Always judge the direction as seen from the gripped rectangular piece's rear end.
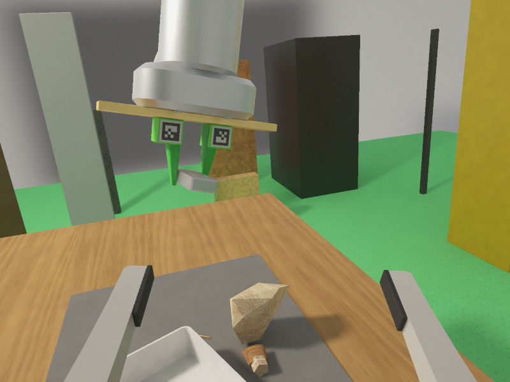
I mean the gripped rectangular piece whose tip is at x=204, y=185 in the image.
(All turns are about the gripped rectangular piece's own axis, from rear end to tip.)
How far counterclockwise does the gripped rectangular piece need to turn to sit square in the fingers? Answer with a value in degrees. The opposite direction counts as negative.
-4
